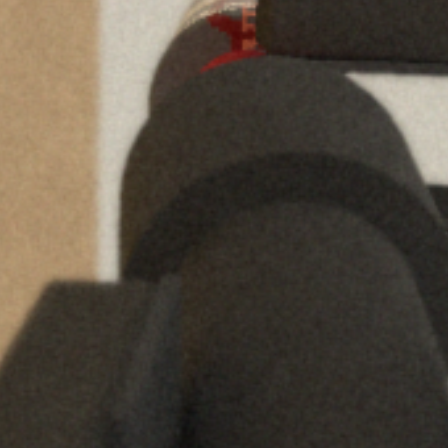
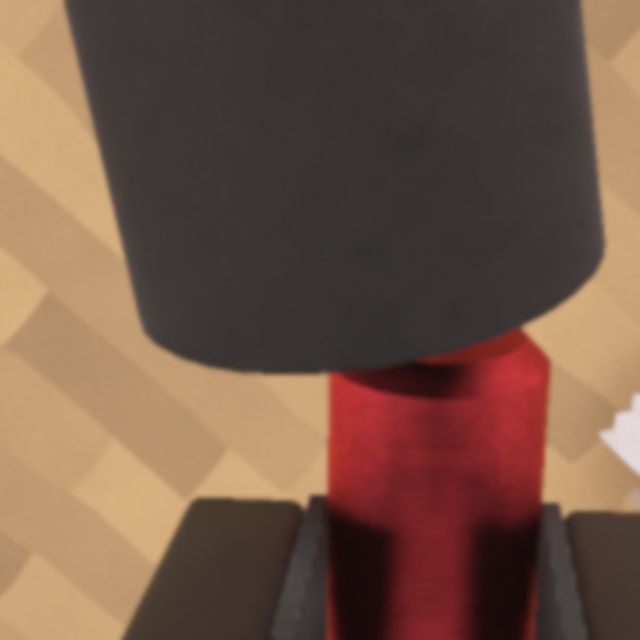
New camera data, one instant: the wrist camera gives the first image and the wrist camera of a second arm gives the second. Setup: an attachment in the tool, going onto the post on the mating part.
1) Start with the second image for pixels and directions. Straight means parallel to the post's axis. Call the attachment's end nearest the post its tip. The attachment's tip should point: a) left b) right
a
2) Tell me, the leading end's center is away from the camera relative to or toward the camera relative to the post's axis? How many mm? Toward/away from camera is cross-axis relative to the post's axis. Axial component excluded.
1.7 mm toward
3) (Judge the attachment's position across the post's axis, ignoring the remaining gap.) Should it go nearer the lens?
No
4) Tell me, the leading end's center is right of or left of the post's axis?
Left
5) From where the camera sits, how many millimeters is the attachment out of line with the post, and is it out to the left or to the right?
3.6 mm, to the left
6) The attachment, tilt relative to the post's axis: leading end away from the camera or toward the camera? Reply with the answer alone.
Away
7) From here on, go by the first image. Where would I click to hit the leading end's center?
[269, 204]
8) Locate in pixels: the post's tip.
[247, 153]
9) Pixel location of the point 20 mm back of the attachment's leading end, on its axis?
[288, 296]
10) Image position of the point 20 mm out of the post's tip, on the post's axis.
[248, 187]
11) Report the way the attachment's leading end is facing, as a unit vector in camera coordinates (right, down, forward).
[-0.10, -0.45, 0.89]
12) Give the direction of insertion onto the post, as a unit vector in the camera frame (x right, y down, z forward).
[-0.05, -0.28, 0.96]
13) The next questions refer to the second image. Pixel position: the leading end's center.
[372, 279]
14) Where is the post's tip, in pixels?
[440, 333]
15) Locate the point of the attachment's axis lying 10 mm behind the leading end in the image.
[338, 80]
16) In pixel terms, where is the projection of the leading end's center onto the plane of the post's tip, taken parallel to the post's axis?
[371, 342]
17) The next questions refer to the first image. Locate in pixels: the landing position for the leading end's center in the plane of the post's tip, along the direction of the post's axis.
[269, 198]
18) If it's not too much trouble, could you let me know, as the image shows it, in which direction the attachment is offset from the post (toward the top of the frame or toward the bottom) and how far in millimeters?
Toward the bottom of the frame, 3.6 mm
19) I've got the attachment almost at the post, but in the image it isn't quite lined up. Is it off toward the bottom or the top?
bottom
